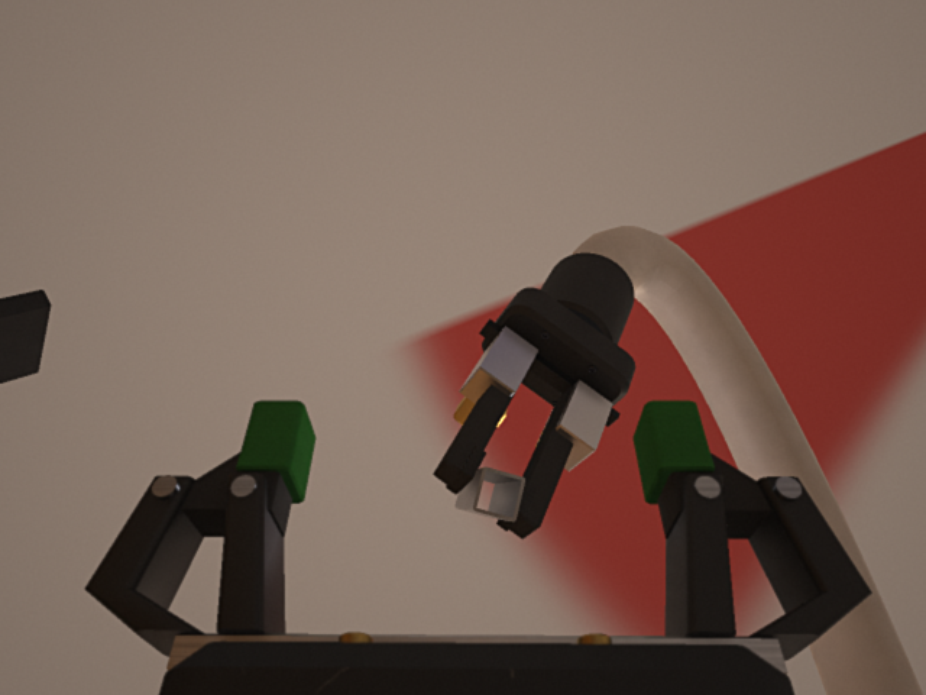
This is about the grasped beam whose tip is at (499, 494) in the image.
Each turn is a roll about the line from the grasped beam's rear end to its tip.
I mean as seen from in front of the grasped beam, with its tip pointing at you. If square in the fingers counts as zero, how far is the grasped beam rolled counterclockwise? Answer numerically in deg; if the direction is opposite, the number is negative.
+19.5
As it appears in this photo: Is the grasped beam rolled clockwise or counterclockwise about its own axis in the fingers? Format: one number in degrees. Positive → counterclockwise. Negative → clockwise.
+19.5
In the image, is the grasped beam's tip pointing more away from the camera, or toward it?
toward
